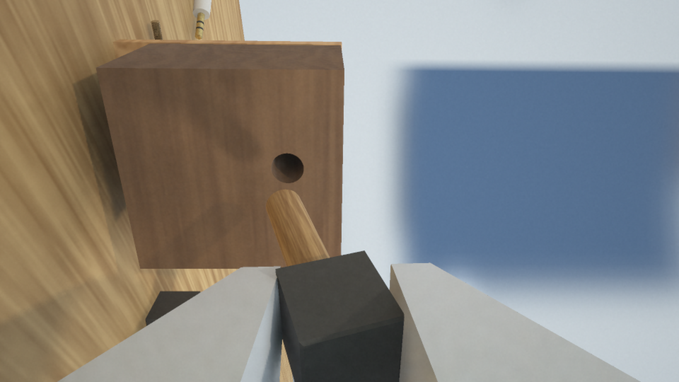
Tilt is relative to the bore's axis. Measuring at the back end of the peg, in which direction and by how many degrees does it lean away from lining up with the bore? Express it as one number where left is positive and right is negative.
-17°
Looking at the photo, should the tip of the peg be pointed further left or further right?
It should be pointed further right.
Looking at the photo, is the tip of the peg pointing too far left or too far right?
It's pointing too far left.
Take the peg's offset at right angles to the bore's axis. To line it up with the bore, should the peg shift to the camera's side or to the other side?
the camera's side
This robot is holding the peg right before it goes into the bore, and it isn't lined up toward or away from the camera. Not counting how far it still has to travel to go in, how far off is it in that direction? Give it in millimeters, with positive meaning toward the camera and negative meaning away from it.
-3 mm
